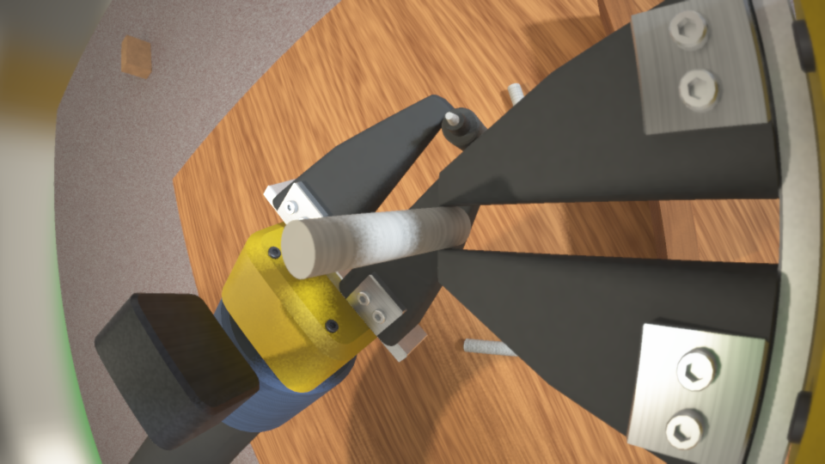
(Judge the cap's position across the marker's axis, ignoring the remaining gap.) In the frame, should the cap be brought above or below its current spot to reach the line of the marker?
Above
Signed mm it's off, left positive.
-2 mm
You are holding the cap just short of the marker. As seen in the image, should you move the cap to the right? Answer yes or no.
No
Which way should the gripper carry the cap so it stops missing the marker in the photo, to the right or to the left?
It should carry it to the left.
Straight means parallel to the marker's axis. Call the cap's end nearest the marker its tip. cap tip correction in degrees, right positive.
-20
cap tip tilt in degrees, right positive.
20
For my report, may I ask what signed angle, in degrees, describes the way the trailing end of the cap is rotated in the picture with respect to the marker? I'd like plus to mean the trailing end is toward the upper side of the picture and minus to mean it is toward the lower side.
-4°
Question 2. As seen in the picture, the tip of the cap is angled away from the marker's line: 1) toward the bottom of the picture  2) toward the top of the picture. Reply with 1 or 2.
2
